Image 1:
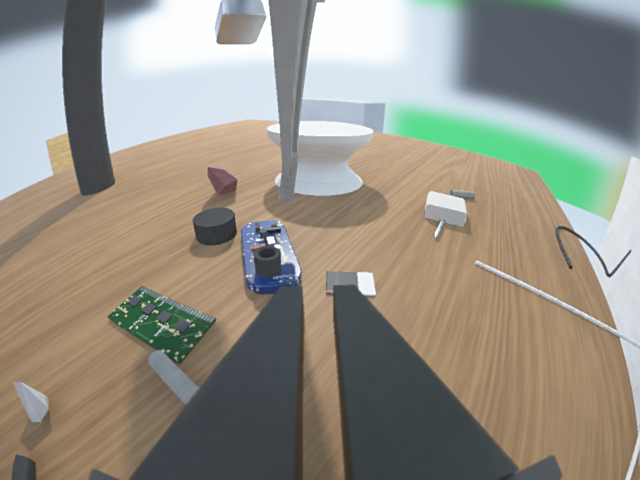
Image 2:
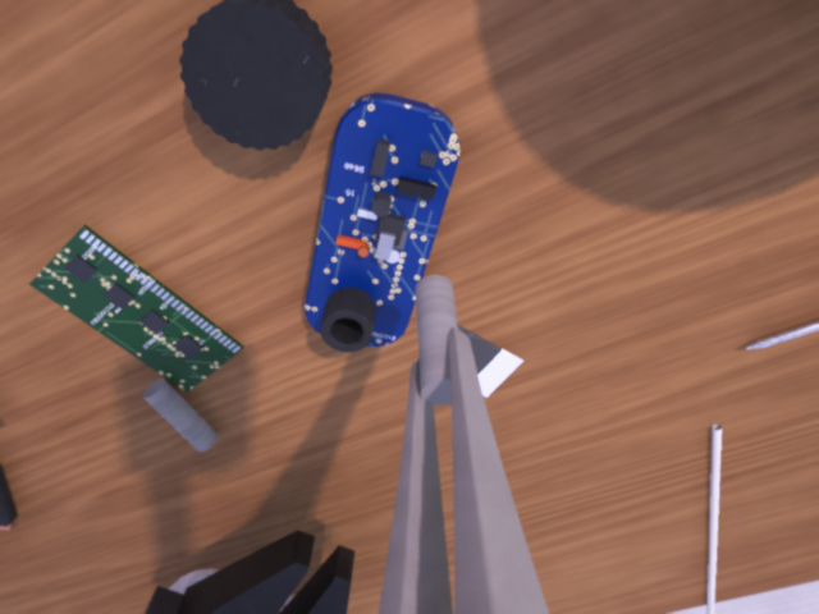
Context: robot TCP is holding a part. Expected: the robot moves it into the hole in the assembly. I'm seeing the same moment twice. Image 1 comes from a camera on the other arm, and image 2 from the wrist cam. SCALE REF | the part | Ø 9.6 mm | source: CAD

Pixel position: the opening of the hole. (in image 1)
(266, 252)
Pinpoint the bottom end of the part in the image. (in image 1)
(286, 198)
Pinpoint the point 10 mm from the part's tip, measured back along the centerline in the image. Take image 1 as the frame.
(287, 185)
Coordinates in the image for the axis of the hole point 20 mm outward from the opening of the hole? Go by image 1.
(264, 221)
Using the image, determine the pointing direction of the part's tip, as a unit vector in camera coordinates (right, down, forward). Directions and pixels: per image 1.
[-0.16, 0.76, 0.62]
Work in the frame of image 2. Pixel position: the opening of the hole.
(346, 332)
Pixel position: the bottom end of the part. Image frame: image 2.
(434, 288)
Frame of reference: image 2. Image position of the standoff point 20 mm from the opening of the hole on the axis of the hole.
(339, 376)
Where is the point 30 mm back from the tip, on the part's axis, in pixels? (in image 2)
(442, 385)
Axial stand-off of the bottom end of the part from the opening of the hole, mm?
18.3 mm
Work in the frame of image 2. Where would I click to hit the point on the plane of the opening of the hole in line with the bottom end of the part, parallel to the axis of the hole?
(432, 252)
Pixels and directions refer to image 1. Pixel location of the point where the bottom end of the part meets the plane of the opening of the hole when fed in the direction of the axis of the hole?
(286, 222)
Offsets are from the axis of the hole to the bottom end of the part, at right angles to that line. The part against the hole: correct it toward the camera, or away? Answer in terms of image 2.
away
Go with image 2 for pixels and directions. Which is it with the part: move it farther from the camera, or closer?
Move it farther from the camera, 30.5 mm.
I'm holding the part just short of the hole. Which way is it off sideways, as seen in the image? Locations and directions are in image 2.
Right.
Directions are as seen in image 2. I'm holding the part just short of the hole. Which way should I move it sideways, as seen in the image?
Left.
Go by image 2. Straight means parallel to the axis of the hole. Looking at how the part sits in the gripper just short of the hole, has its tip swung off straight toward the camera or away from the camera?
Its tip has swung 11° toward the camera.
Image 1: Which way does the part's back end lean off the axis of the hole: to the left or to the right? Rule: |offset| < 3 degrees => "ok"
Right
